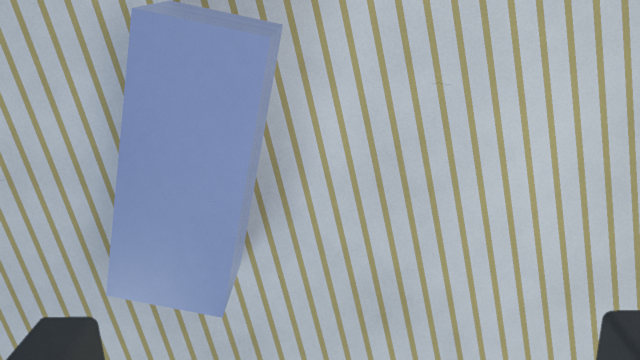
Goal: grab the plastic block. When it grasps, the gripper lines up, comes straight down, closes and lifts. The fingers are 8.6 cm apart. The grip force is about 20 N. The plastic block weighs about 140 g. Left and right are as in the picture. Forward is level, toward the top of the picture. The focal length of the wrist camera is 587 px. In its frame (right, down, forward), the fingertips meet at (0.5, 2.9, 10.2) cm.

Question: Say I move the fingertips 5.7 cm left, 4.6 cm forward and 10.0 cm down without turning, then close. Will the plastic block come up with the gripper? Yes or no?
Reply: Yes
